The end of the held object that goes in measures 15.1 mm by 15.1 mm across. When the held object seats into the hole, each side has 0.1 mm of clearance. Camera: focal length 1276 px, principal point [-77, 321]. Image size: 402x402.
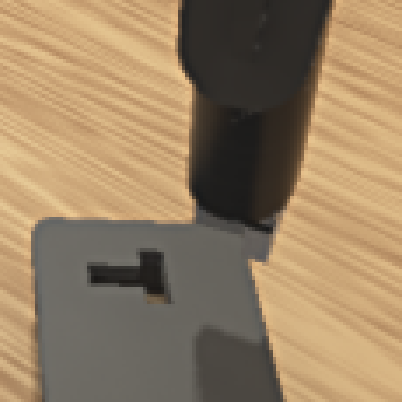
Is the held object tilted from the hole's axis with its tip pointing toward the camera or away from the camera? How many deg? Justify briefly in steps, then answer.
If it were straight, the held object would be seen about 52° from end-on
It's seen about 34° from end-on
Its upper end leans 52 - 34 = 18° toward the camera, so its tip points away from the camera
Answer: away, 18°

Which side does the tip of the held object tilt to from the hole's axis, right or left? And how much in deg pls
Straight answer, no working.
right, 5°

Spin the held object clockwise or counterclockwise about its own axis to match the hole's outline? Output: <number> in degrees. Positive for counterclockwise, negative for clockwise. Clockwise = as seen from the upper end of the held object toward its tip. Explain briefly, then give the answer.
Across its tip, its midline runs from [199, 211] to [276, 231]
Matched to the hole, that would run from [197, 224] to [277, 218]
So it's rolled about 24° clockwise
Answer: 24

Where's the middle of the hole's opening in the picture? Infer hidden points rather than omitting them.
[128, 275]

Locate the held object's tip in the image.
[237, 221]

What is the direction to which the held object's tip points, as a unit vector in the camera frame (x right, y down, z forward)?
[0.14, 0.48, 0.86]

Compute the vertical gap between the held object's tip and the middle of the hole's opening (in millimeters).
15.9 mm

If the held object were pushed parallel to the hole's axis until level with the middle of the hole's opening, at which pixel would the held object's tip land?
[219, 284]

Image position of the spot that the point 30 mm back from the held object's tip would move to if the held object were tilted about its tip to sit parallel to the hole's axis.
[275, 84]

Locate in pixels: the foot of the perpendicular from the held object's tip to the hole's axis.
[141, 212]
